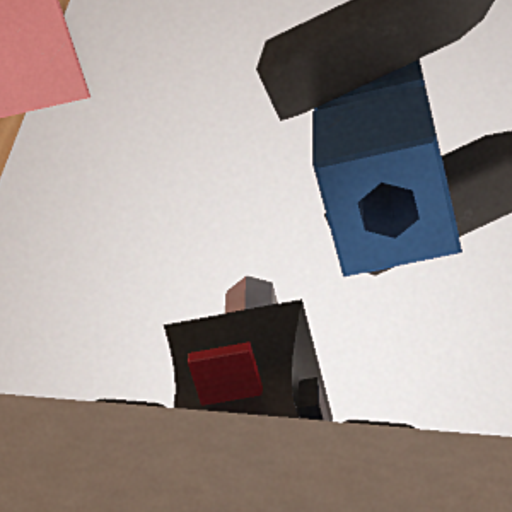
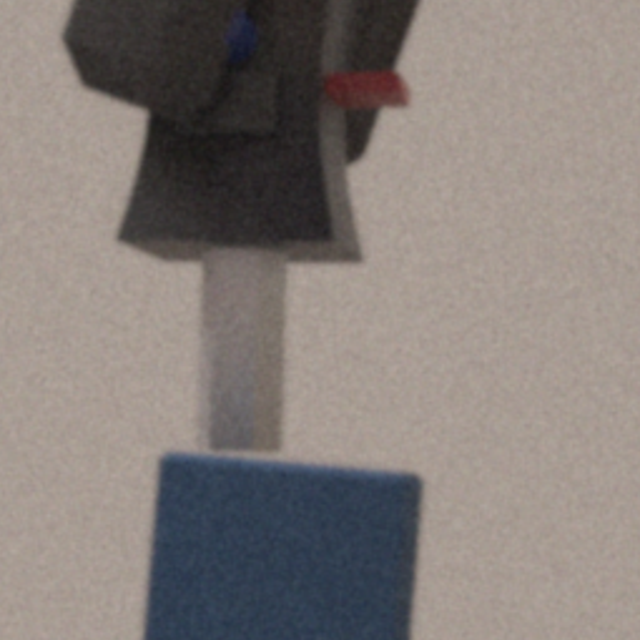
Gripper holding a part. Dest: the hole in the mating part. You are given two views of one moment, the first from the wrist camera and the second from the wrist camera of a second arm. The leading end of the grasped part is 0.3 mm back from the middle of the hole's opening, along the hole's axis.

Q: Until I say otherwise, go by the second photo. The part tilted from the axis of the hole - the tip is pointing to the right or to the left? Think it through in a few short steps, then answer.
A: Tip at [238, 451]
20 mm back along its center line: [249, 93]
If it were straight, that would be at [270, 95]
The difference has a component of 20.2 px to the left
At about 17.87 px/mm, that's 20.2 / 17.87 = 1.1 mm
Its back end leans asin(1.1 / 20) = 3° that way, so its tip points to the right
Answer: right

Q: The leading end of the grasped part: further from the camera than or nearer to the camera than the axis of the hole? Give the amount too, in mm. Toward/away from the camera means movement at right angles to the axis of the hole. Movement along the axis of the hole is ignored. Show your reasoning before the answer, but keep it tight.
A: The second photo: tip at [238, 451], hole at [298, 462]
The first photo: tip at [252, 296], hole at [388, 210]
Let g be the gap along the axis, d the offset away from the second photo's camera, and s the offset to the right in the second photo
s ≈ -3.1 mm
In the second photo it looks 0.3 mm out along the axis: 1.0 g = 0.3
In the first photo it looks -12.6 mm across the axis (right is positive): -0.96 d - 0.27 s = -12.6
Solving: g = 0.3 mm, d = 14.0 mm
Answer: further, 14.0 mm

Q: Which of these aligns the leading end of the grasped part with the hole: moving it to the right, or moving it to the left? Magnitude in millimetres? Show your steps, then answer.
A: Tip at [238, 451], hole at [298, 462]
Gap along the axis ≈ 0.3 mm
Pushed straight in, it lands at [238, 456]
Its miss has a component of 59.9 px to the left
Scale that way ≈ 19.43 px/mm
Offset = 59.9 / 19.43 = 3.1 mm
Answer: right, 3.1 mm
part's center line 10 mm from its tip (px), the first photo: [250, 364]
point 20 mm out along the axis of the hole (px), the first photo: [403, 337]
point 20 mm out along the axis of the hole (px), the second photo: [333, 49]
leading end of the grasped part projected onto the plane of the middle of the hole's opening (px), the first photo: [252, 295]
